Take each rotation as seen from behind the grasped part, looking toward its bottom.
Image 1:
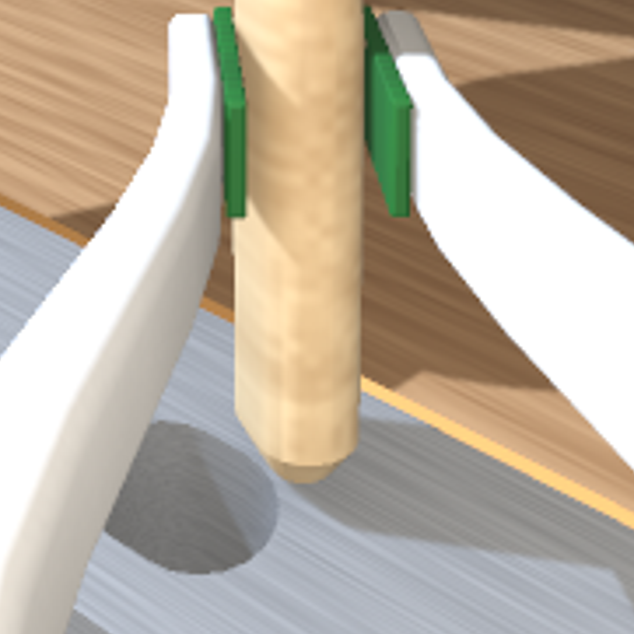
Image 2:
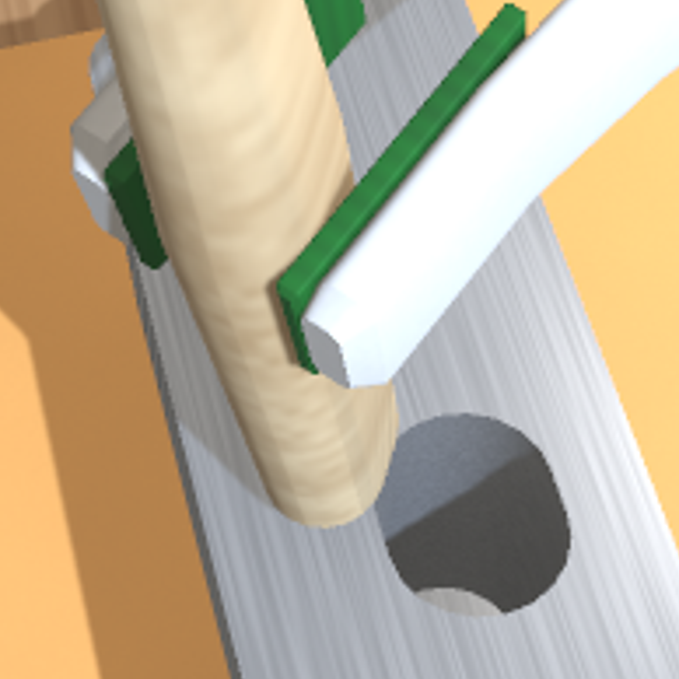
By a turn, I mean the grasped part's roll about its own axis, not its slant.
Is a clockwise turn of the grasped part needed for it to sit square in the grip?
yes

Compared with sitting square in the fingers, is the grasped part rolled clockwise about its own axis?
no
